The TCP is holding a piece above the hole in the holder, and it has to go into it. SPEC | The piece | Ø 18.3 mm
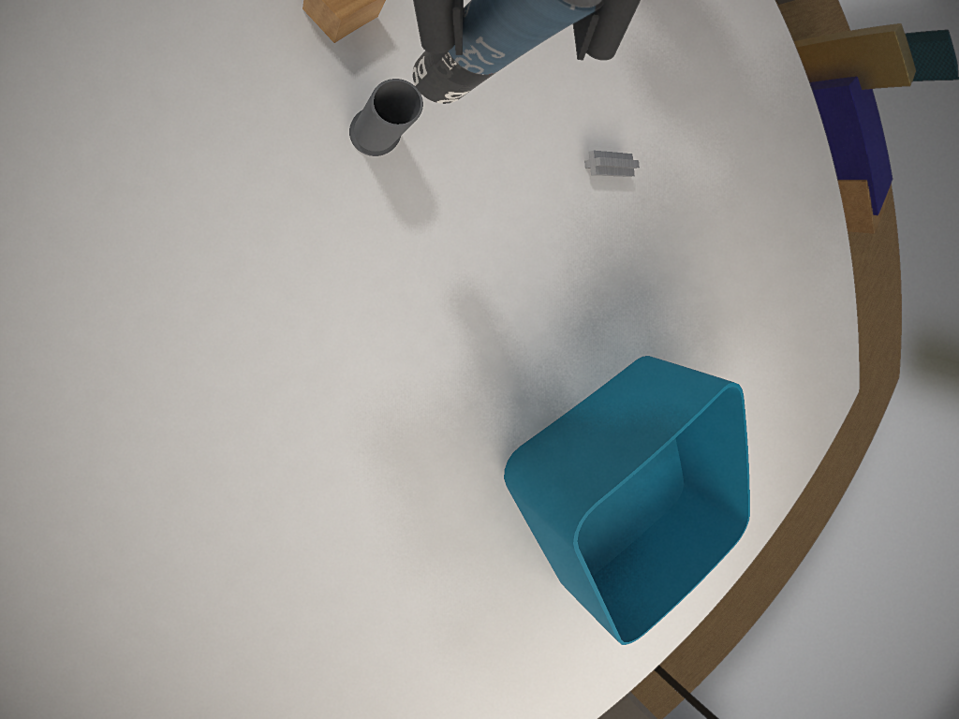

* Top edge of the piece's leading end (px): (441, 51)

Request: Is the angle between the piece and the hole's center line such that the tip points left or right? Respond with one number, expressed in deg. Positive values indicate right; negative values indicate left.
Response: -1
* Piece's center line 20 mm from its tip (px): (468, 52)
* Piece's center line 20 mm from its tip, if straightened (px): (466, 51)
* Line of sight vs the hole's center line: 24 degrees
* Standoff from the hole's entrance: 42.4 mm

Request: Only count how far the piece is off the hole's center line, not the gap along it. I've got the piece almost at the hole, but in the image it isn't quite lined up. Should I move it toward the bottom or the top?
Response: top

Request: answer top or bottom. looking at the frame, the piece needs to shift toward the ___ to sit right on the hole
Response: top
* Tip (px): (440, 77)
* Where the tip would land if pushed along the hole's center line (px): (404, 116)

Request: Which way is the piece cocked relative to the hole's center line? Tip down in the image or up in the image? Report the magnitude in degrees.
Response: 0 degrees
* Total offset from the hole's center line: 6.5 mm
